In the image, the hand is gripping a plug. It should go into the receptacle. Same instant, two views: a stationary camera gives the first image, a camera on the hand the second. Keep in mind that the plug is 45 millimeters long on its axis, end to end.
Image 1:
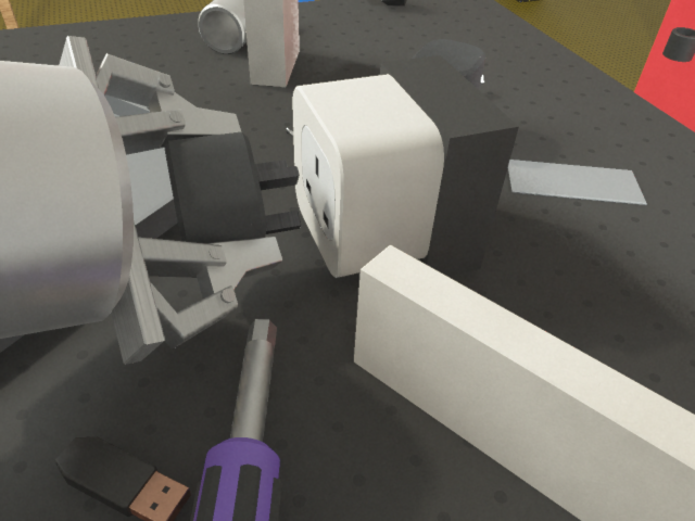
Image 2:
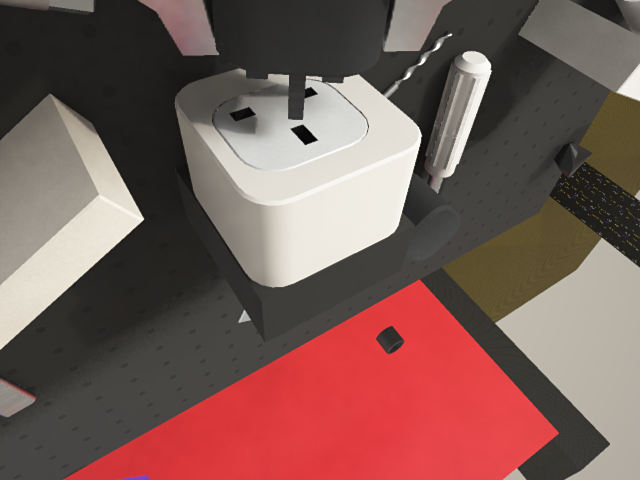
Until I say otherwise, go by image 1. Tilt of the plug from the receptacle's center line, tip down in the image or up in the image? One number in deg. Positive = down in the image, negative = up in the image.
1.5
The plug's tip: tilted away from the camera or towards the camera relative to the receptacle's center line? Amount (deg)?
2.0 deg towards
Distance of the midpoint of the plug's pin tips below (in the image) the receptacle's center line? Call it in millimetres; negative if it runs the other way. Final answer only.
-1.1
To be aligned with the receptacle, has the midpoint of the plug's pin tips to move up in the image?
no
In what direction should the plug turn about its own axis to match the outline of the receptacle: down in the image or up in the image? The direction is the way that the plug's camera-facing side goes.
up
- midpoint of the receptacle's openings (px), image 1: (317, 183)
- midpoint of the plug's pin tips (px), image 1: (295, 183)
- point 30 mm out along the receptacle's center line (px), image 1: (239, 196)
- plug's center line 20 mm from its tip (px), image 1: (243, 191)
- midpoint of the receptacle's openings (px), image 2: (290, 120)
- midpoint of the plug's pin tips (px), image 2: (295, 96)
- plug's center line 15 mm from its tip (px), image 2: (297, 45)
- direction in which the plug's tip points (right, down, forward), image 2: [-0.08, 0.65, 0.76]
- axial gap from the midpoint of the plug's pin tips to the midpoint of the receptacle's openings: 8.2 mm
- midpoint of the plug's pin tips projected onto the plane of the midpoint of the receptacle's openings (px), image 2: (294, 120)
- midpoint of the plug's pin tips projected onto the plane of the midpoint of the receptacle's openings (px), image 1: (316, 180)
